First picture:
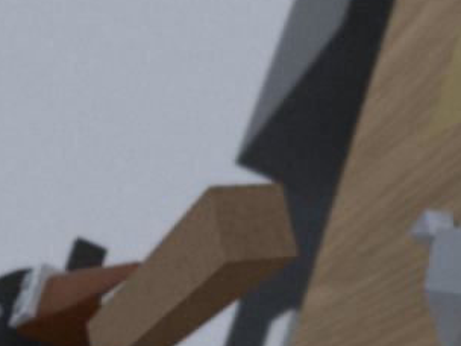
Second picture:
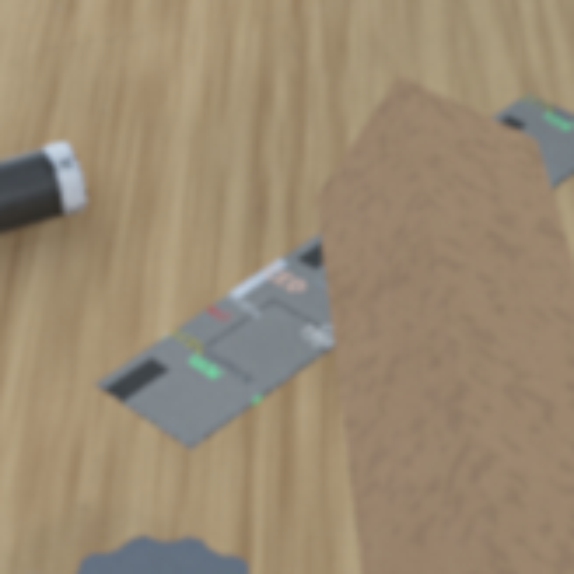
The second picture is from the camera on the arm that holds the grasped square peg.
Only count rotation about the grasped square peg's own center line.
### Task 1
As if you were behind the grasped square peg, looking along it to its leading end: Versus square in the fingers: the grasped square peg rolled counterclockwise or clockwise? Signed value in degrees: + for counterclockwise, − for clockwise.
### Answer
-27
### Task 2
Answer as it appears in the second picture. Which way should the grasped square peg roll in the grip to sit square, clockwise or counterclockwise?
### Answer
counterclockwise
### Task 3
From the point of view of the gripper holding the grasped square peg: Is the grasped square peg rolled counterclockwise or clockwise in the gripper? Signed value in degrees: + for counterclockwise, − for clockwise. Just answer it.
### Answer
-27
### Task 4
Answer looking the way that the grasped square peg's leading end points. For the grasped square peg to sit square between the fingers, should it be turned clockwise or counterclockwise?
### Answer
counterclockwise
